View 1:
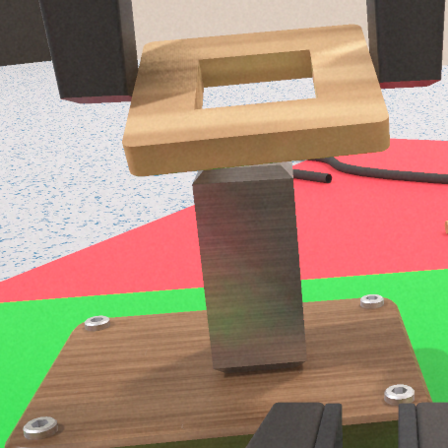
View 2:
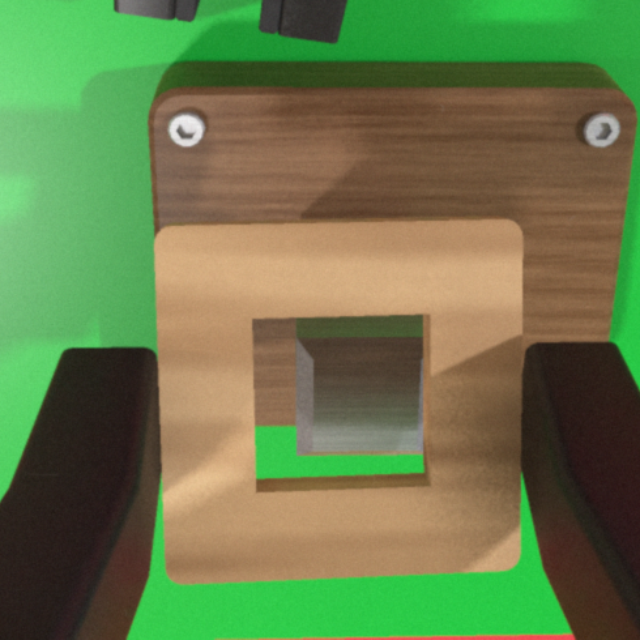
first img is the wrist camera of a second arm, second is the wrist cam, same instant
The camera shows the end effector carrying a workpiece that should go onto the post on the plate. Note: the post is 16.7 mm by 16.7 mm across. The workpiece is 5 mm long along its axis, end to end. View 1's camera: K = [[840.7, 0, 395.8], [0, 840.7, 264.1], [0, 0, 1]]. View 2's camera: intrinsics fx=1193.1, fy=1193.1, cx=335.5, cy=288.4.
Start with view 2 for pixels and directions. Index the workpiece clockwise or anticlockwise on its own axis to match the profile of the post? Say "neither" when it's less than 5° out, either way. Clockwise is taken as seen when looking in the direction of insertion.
neither

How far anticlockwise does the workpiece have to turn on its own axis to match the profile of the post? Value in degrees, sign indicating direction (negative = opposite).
0

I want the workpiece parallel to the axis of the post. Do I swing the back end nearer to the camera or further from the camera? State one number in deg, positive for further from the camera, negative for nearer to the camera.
18

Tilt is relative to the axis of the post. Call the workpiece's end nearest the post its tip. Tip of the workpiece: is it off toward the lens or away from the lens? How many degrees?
Away from the lens, 18°

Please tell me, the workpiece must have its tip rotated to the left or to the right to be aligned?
To the right.

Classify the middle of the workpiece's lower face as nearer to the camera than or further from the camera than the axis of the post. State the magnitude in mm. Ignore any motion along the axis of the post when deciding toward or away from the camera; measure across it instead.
8.3 mm nearer

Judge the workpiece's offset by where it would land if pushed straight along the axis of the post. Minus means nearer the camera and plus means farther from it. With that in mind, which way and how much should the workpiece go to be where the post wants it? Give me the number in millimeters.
+8.3 mm
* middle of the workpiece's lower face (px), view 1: (259, 106)
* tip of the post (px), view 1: (243, 159)
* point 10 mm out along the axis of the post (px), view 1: (238, 102)
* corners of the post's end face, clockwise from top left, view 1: (210, 155), (280, 151), (280, 164), (204, 169)
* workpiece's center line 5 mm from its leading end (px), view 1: (255, 78)
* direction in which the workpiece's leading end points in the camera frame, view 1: [0.03, 0.80, 0.61]
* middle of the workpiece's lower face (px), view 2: (338, 393)
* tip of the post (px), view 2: (366, 406)
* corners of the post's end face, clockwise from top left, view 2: (313, 360), (421, 359), (416, 450), (312, 451)
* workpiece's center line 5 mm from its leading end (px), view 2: (342, 403)
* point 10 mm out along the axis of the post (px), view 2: (371, 453)
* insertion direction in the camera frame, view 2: [-0.04, -0.44, 0.90]
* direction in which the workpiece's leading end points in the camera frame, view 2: [-0.08, -0.13, 0.99]
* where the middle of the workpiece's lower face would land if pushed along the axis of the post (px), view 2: (335, 347)
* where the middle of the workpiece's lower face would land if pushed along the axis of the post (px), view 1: (264, 167)

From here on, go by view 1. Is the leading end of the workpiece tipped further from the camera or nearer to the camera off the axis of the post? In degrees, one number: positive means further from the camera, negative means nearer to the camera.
18

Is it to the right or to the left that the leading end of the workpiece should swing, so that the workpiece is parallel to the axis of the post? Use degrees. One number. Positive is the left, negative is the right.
3

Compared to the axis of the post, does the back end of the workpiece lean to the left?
yes
